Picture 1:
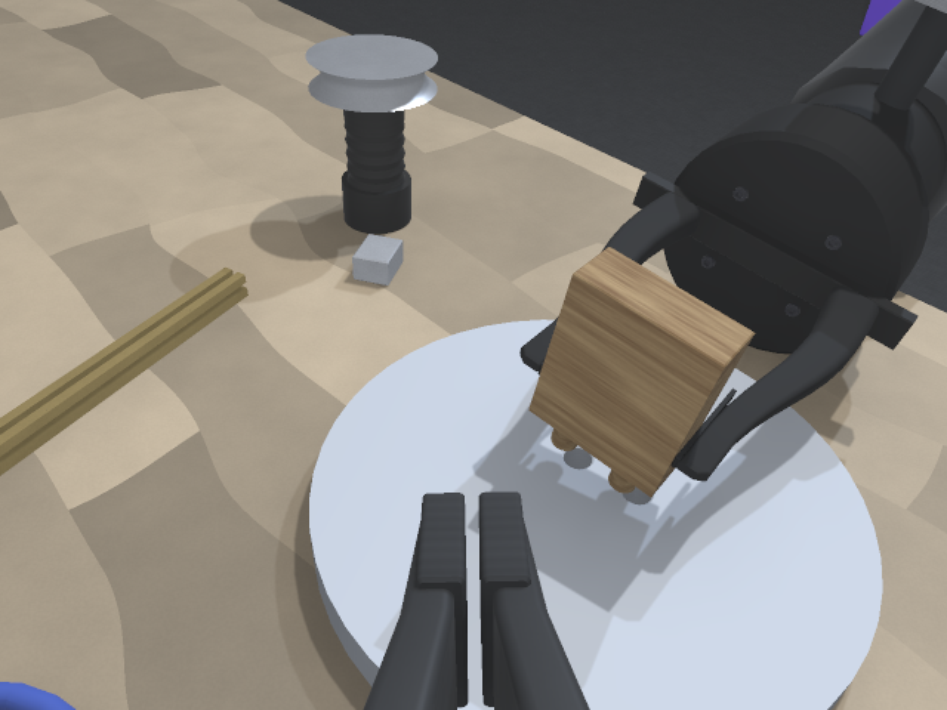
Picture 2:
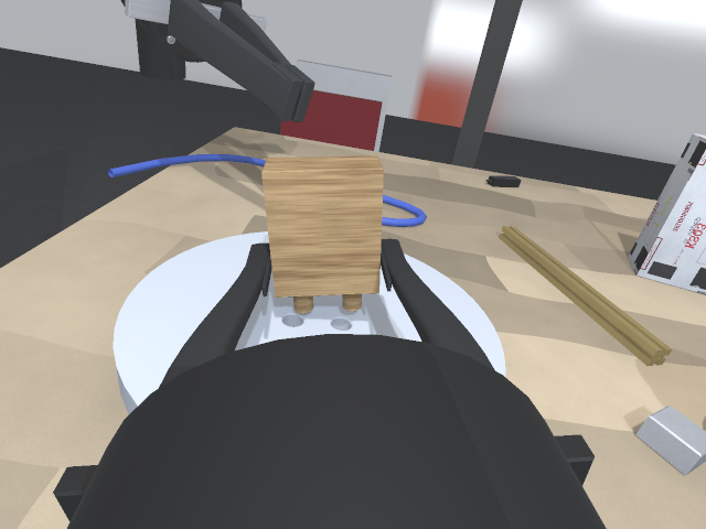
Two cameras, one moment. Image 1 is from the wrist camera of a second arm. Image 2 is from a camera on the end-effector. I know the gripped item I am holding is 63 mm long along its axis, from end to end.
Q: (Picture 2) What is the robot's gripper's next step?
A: Tilt the gripped item's top 9 degrees right, pivoting on its tip. Shift the gripped item 4 mm left and 4 mm closer to the camera. Then push it straight in.
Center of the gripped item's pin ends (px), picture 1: (592, 461)
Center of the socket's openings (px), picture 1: (607, 474)
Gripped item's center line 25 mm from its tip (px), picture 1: (617, 405)
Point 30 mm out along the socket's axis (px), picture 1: (624, 399)
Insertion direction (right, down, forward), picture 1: [-0.05, 0.77, 0.63]
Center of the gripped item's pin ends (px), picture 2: (328, 307)
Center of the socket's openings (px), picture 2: (317, 321)
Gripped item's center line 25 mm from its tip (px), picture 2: (326, 256)
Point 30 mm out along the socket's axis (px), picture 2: (325, 260)
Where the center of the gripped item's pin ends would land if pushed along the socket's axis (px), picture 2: (326, 317)
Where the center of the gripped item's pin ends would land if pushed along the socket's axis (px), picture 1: (589, 473)
